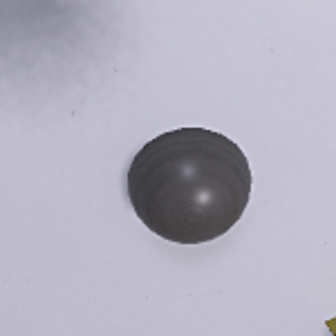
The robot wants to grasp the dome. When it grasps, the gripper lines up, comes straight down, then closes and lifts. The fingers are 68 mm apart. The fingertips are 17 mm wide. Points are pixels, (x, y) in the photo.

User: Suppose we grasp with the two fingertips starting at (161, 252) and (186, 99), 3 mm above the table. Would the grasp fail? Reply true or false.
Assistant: false
